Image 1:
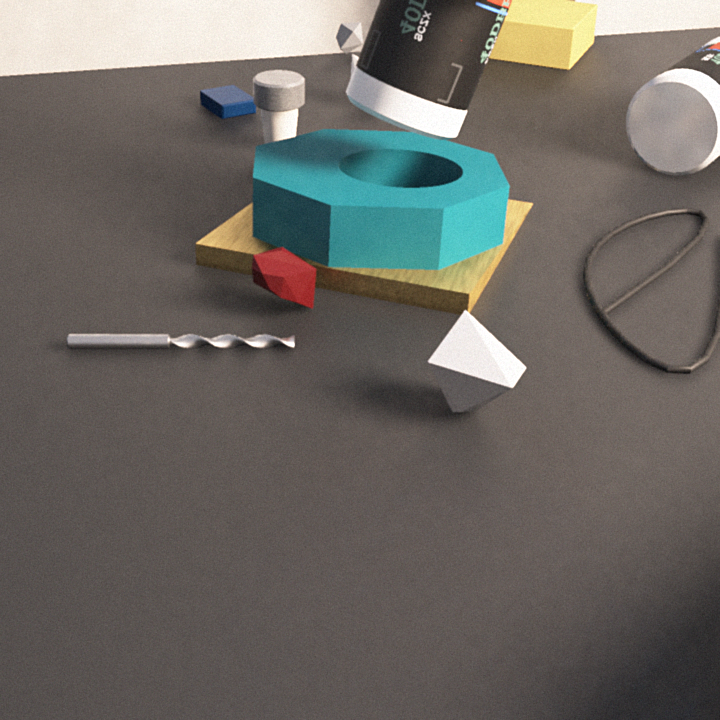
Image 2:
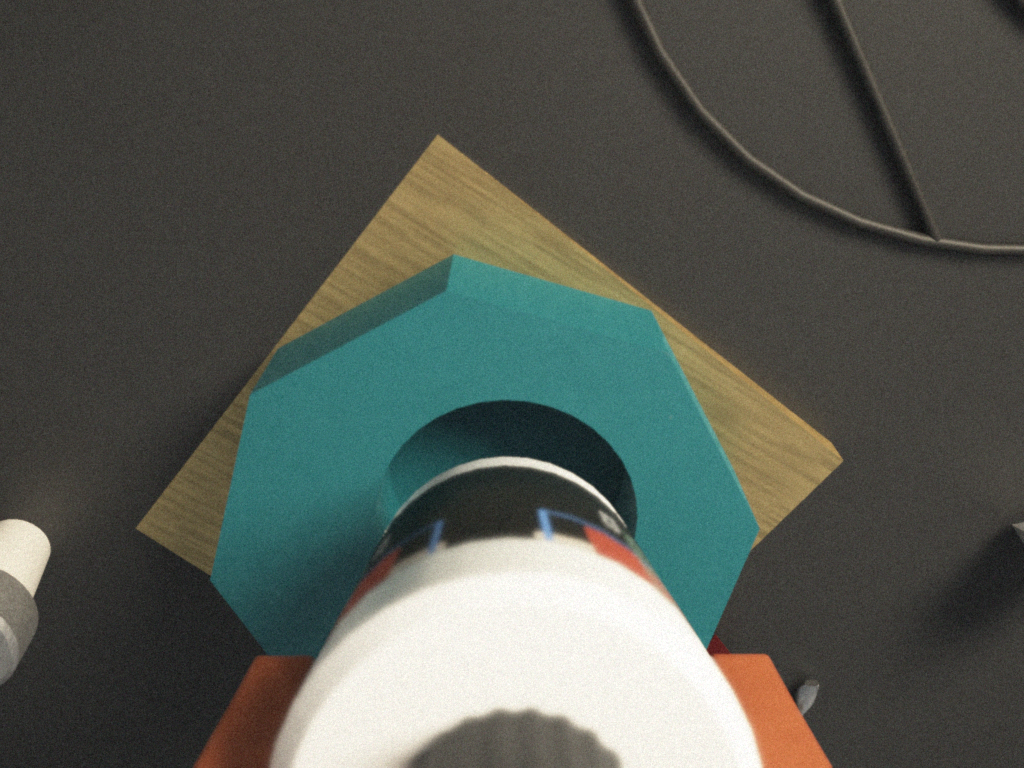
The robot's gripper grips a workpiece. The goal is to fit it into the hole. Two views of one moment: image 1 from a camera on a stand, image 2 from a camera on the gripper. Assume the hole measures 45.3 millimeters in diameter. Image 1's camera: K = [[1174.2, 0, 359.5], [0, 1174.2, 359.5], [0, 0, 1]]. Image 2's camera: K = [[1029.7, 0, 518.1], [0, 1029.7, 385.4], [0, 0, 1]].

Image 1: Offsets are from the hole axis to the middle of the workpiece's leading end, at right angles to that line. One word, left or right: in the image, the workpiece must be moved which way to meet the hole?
right

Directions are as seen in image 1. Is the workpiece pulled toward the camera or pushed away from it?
pulled

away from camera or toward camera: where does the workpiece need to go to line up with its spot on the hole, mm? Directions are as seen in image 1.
away from camera, 0.7 mm

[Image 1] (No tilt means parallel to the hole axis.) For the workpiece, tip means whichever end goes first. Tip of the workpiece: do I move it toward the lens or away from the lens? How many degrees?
Away from the lens, 7°

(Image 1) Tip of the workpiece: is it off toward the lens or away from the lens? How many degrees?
Toward the lens, 7°

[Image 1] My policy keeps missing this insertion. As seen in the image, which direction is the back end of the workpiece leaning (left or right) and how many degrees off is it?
Right, 18 degrees

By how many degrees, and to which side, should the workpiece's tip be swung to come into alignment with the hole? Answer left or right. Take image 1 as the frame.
18 degrees, right
